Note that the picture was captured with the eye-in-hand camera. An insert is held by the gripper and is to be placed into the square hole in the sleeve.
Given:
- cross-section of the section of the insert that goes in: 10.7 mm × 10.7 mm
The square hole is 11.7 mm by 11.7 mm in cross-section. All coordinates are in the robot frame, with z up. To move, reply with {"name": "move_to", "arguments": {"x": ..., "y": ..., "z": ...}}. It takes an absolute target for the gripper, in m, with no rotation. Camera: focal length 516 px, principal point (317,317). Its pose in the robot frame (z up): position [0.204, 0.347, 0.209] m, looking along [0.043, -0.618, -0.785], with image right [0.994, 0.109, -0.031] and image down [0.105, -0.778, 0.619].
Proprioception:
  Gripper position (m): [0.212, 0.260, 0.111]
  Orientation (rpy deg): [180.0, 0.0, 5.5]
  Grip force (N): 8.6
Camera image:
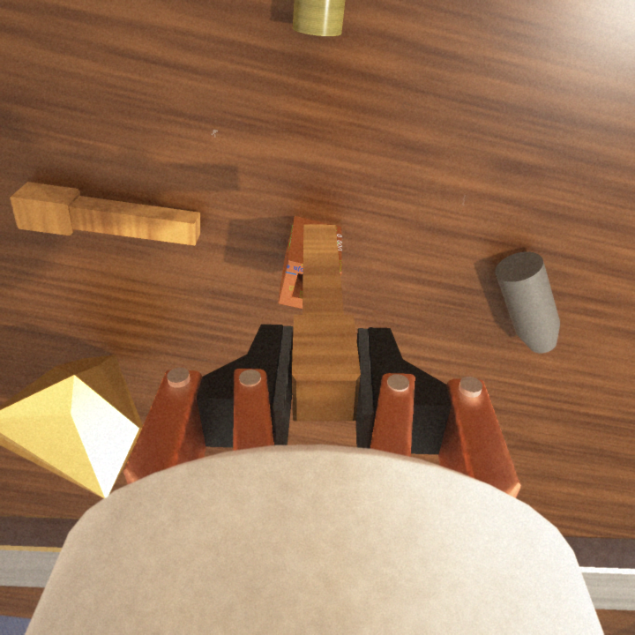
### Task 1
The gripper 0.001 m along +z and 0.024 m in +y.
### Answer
{"name": "move_to", "arguments": {"x": 0.212, "y": 0.284, "z": 0.112}}
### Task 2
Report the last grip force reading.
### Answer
8.6 N
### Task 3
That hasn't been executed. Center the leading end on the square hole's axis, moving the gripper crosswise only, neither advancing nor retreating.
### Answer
{"name": "move_to", "arguments": {"x": 0.211, "y": 0.228, "z": 0.111}}
